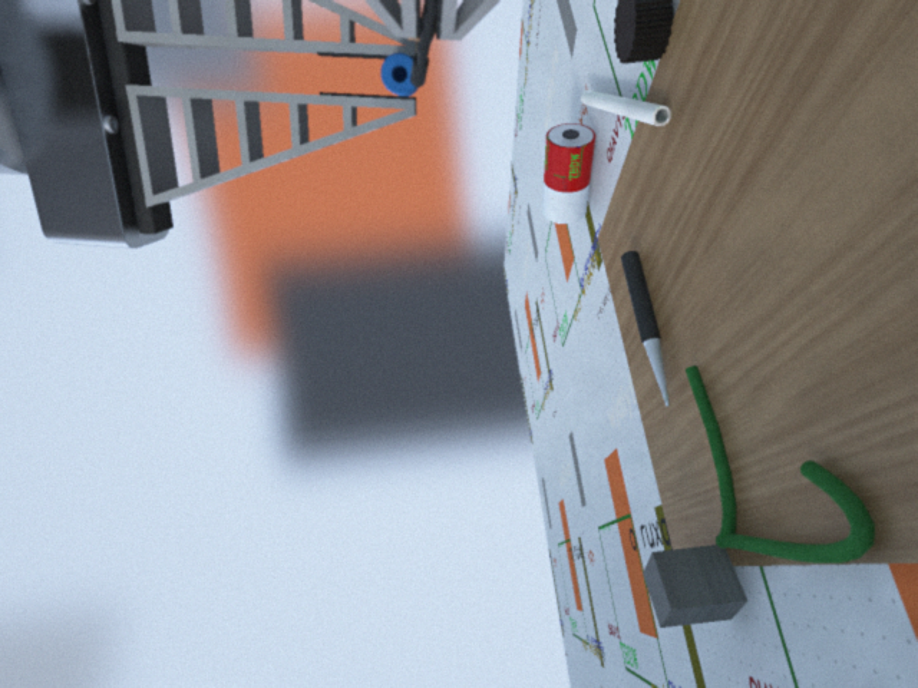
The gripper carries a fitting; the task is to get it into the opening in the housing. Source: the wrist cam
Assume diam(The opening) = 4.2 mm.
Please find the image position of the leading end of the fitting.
(417, 82)
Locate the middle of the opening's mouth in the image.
(399, 73)
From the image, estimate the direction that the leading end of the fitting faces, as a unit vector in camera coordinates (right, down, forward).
[-0.16, 0.05, 0.99]
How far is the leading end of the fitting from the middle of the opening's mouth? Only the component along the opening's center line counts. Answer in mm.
Unclear from nearly end-on: probably 1 to 18 mm. A side view would settle it.
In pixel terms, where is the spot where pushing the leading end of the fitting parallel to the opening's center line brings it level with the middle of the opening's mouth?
(418, 83)
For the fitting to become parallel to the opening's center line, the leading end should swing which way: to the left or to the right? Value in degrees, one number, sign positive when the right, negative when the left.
6.5
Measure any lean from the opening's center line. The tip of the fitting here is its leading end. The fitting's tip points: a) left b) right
a
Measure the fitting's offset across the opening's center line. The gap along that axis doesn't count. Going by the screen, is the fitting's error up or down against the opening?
The error is down on the screen.
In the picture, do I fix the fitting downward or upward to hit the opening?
Fix it upward in the picture.
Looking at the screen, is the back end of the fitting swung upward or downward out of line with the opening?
upward
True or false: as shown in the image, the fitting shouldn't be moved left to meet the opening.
False
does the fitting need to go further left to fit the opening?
yes
